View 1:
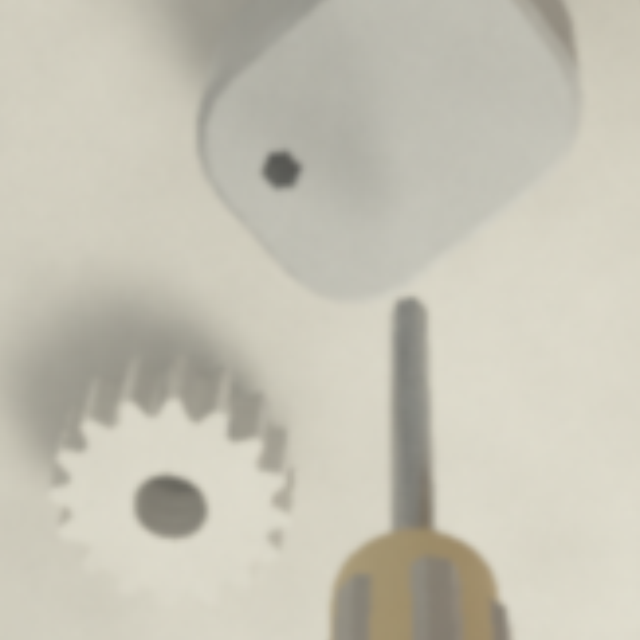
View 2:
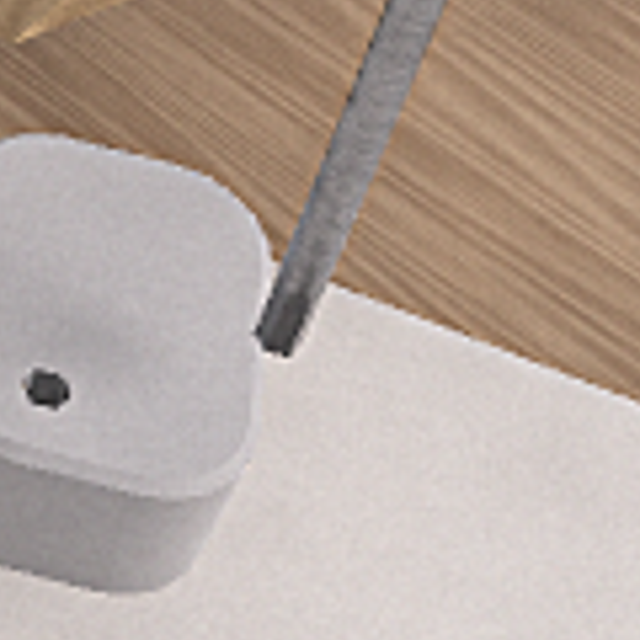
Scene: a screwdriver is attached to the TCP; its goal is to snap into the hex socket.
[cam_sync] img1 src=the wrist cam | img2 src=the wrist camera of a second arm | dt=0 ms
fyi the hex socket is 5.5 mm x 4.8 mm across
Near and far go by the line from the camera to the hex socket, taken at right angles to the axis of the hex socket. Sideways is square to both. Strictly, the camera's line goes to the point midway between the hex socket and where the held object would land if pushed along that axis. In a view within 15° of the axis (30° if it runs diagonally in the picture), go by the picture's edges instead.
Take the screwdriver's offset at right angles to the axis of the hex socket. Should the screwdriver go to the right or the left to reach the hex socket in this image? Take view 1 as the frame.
The left
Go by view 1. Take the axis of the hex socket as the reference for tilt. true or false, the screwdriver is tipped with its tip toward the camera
false
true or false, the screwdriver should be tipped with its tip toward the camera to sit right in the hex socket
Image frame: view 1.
true
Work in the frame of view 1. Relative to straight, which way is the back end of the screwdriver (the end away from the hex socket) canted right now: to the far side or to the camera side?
Camera side
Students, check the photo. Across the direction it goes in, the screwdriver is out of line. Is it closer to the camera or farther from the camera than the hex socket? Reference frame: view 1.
Farther
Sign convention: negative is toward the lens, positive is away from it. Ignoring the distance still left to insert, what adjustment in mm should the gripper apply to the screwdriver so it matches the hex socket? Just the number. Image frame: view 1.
-12
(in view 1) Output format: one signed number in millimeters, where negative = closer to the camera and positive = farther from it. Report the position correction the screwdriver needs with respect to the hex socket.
-12
